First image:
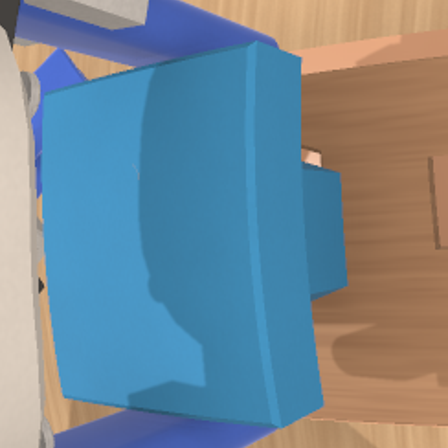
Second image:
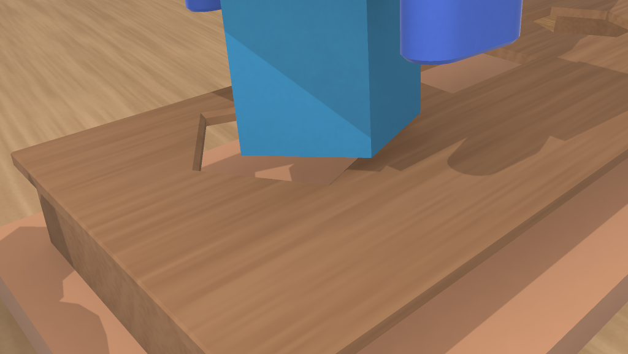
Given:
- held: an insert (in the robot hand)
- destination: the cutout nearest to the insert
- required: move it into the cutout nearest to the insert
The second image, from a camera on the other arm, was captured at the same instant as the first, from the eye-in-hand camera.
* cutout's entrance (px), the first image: (264, 212)
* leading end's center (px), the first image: (282, 232)
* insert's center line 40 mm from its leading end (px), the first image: (157, 240)
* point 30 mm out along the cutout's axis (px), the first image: (177, 230)
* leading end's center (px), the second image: (322, 123)
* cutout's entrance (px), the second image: (284, 134)
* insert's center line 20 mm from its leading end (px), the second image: (315, 22)
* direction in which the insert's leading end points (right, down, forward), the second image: [0.07, 0.90, 0.44]
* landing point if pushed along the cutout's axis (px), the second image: (322, 132)
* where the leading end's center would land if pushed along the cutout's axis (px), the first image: (287, 231)
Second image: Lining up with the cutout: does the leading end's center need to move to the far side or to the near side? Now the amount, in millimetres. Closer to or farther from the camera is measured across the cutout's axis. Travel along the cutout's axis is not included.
near side, 0.8 mm
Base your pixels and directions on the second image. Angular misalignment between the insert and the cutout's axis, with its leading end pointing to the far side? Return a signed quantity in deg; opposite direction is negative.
-4
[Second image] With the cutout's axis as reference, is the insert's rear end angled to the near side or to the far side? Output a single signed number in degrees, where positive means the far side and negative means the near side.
4
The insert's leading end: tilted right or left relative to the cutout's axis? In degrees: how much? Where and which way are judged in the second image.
right, 4 degrees
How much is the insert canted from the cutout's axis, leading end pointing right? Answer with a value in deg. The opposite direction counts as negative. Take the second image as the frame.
4
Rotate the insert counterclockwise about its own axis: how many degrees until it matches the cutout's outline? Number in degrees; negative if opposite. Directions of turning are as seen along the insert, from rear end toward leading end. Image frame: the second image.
-1
